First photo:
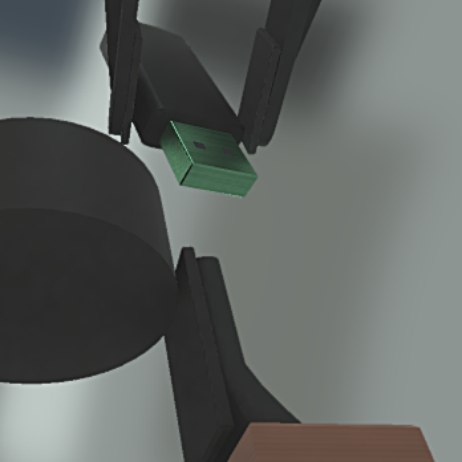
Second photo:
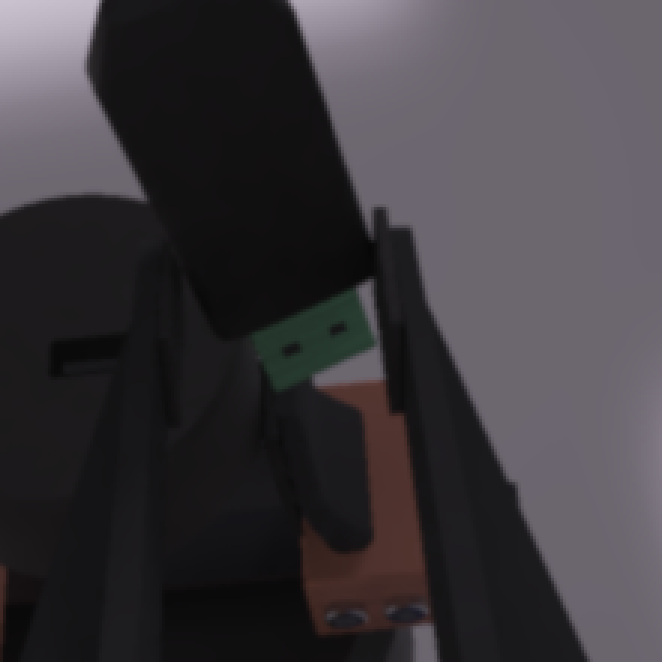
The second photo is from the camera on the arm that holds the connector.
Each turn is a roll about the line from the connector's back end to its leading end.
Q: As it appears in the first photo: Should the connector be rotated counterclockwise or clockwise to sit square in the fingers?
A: Counterclockwise
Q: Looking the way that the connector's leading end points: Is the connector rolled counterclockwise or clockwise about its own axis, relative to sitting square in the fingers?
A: Counterclockwise
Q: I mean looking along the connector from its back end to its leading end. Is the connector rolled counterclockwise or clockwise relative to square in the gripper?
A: Counterclockwise
